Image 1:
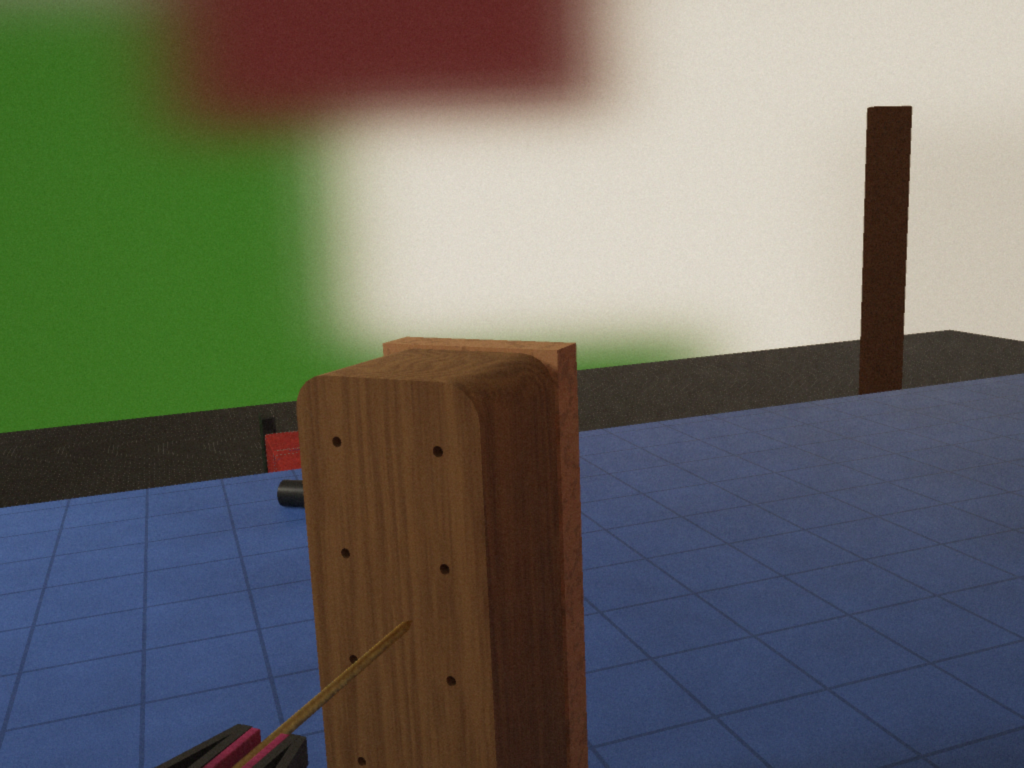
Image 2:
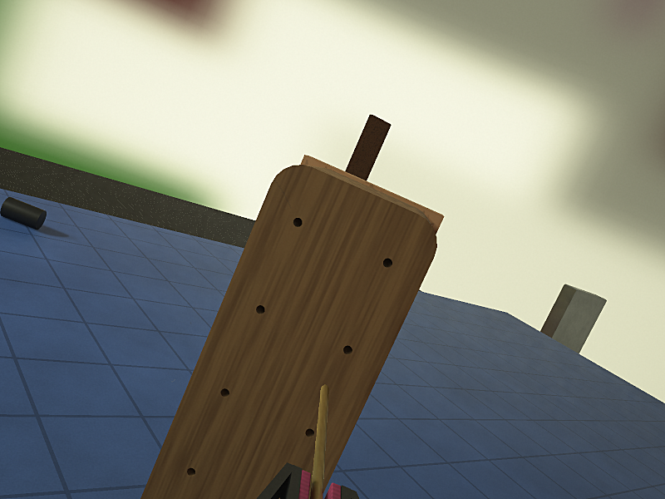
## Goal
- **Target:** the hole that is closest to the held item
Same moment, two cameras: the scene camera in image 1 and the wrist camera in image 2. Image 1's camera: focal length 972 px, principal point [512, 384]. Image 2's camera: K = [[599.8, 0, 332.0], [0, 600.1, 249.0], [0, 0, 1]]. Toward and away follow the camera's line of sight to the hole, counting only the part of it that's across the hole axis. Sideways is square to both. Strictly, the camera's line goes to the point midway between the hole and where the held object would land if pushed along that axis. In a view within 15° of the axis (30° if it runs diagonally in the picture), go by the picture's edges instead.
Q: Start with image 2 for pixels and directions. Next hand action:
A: Swing the held item's back end 6 degrees to the left, pivoting on its leading end. Move the held item 2.5 mm to the right and 7.6 mm nearer to the camera. Then guide it straight in.
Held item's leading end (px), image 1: [411, 620]
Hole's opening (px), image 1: [444, 569]
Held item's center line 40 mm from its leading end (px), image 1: [310, 708]
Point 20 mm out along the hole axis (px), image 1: [395, 603]
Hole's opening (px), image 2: [347, 350]
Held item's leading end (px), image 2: [325, 384]
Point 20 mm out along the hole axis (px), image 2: [340, 372]
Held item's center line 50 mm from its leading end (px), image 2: [317, 481]
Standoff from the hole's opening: 11.4 mm
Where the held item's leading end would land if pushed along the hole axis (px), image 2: [330, 371]
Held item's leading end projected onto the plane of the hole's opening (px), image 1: [439, 600]
